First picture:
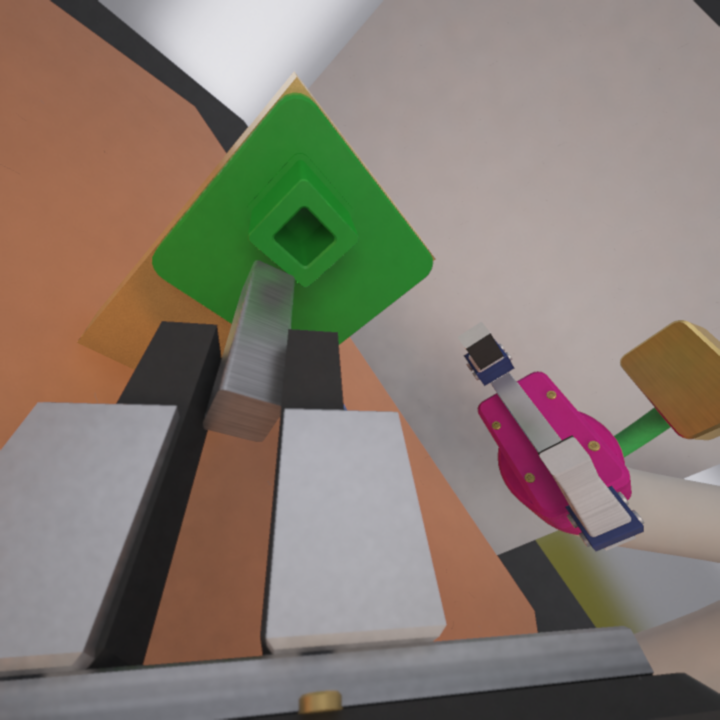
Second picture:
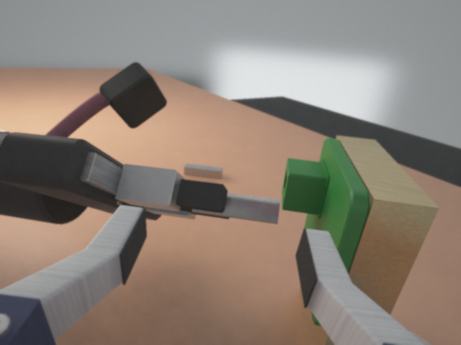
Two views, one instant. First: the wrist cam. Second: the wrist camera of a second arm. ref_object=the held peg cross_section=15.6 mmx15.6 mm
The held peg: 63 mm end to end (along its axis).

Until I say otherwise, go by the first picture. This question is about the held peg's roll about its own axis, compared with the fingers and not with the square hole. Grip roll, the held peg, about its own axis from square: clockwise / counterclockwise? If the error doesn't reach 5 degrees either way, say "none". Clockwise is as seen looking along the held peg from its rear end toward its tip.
Clockwise

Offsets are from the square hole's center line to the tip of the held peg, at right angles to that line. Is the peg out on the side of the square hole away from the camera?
Yes

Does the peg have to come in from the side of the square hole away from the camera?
Yes
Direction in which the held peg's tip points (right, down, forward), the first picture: [-0.09, -0.66, 0.74]
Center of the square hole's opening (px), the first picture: (304, 239)
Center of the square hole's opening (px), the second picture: (284, 183)
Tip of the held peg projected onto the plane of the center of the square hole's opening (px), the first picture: (268, 284)
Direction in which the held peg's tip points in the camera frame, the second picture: [0.98, 0.11, -0.17]
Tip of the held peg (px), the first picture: (268, 285)
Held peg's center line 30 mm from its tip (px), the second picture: (238, 206)

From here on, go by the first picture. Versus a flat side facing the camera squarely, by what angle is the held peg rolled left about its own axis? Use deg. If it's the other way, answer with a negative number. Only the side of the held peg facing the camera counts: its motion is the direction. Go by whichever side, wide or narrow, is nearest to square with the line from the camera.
-12
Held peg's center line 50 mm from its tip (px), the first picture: (249, 379)
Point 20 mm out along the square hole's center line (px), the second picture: (256, 179)

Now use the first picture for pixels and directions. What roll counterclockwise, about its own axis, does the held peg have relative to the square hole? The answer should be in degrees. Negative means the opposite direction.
19
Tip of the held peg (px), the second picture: (279, 211)
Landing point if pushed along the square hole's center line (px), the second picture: (280, 211)

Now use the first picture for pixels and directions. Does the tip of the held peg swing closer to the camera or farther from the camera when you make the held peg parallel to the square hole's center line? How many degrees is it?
0 degrees

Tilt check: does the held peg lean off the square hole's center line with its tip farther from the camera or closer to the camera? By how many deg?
0 degrees
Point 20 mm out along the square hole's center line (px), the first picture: (308, 266)

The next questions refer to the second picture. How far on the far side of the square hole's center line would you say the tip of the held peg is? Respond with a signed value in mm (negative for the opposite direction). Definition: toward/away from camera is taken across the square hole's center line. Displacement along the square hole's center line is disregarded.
8.6

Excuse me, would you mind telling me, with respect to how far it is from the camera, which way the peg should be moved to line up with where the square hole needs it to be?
Nearer the camera
